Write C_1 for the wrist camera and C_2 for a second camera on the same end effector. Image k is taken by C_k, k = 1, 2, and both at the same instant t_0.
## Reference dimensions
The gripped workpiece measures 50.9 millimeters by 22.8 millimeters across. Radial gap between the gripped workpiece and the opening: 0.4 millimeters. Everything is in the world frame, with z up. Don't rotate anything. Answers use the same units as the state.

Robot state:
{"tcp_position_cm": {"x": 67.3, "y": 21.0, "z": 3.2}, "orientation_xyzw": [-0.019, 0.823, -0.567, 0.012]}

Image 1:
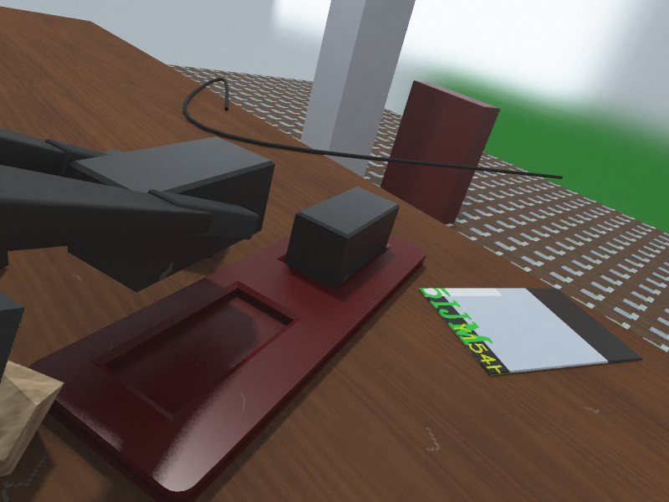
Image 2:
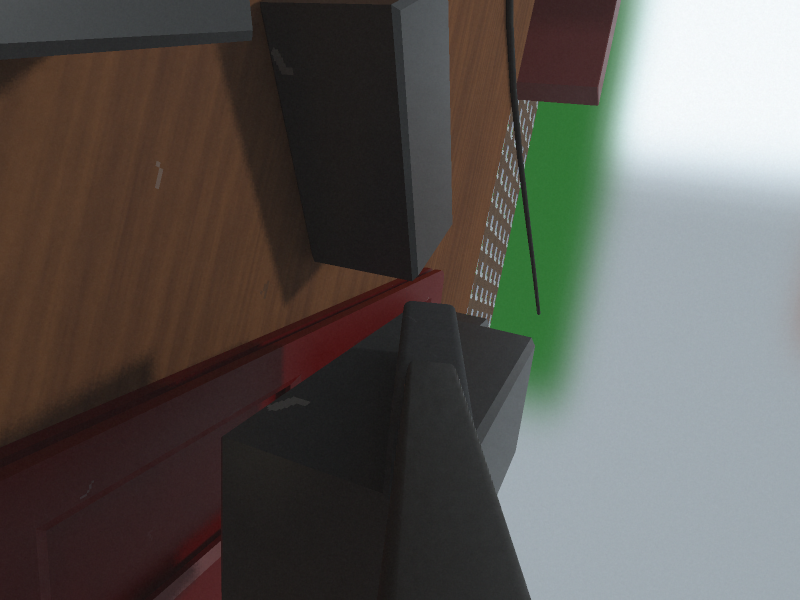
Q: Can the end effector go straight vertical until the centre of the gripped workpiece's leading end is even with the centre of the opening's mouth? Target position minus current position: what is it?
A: {"x": 0.0, "y": 0.0, "z": -2.0}

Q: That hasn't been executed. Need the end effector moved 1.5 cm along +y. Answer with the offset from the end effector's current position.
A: {"x": 0.0, "y": 1.5, "z": 0.0}
